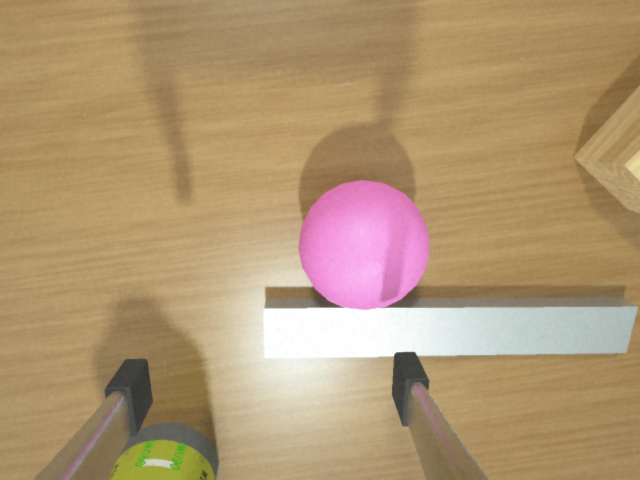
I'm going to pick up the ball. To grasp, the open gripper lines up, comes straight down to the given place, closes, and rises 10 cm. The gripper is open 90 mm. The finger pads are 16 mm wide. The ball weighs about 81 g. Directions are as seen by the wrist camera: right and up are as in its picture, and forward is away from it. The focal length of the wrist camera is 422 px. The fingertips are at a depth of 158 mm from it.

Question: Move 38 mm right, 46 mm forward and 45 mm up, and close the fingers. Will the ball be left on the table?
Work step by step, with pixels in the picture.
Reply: Open fingertips: (269, 255) and (455, 252)
Their height above the table: 39 mm
Way in: clear.
The fingers overlap it by 25 mm from their tips.
Width at the pads: 61 mm
Once gripped, the pads press on it about 10° from head-on.
Weight: about 81 g
Center of mass: (363, 245), 3 mm horizontally from the middle of where it's gripped
The pads can hold that.
Answer: No.

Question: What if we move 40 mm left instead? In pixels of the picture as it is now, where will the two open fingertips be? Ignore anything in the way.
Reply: (40, 380) and (285, 373)

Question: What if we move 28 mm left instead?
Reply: (75, 380) and (319, 373)

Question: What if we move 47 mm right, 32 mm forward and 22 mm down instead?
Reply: (285, 405) and (483, 398)
